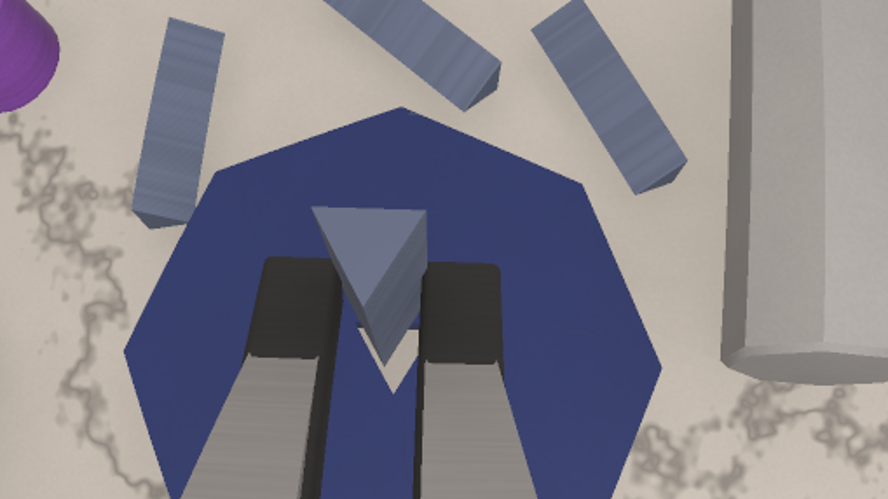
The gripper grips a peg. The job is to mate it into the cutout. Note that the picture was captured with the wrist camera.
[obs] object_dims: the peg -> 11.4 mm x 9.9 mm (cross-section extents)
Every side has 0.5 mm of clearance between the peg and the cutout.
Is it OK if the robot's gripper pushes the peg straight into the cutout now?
Yes. It's lined up and straight, so push it straight in.
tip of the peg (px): (386, 319)
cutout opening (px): (394, 346)
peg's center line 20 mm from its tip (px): (377, 284)
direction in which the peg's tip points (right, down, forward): [-0.13, 0.27, 0.95]
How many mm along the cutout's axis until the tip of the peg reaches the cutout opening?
Hard to tell from nearly end-on: about 10 to 26 mm. A look from the side would settle it.
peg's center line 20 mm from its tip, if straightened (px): (377, 284)
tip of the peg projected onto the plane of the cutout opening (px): (393, 348)
